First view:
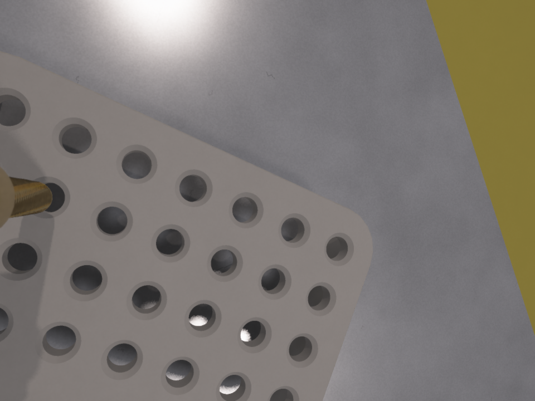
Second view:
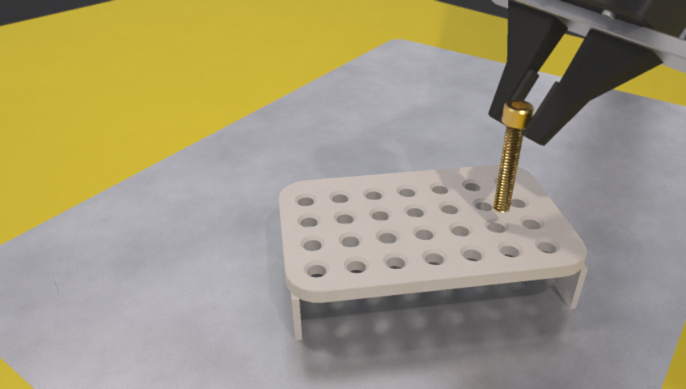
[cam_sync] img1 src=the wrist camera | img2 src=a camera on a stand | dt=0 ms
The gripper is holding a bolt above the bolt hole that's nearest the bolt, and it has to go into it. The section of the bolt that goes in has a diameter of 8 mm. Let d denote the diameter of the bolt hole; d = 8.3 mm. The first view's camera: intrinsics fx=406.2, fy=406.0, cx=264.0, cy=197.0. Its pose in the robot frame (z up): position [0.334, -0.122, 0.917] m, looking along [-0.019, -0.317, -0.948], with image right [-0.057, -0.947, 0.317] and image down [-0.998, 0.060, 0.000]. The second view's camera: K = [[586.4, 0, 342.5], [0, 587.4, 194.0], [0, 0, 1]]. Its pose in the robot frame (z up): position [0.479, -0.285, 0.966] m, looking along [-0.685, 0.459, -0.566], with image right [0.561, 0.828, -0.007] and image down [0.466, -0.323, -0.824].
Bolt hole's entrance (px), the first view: (47, 197)
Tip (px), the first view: (35, 197)
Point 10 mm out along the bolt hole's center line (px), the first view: (39, 197)
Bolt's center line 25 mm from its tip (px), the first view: (6, 197)
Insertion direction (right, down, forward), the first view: [-0.32, 0.00, 0.95]
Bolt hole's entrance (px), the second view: (496, 225)
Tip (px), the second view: (501, 208)
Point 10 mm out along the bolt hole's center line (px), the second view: (499, 208)
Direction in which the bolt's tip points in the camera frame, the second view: [0.01, 0.82, 0.57]
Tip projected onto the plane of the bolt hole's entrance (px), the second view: (498, 224)
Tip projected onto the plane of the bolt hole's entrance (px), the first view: (43, 197)

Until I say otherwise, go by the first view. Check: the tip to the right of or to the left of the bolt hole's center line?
Left

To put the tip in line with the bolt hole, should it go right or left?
Right

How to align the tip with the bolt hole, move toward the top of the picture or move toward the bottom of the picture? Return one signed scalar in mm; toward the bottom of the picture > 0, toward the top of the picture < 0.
0.0
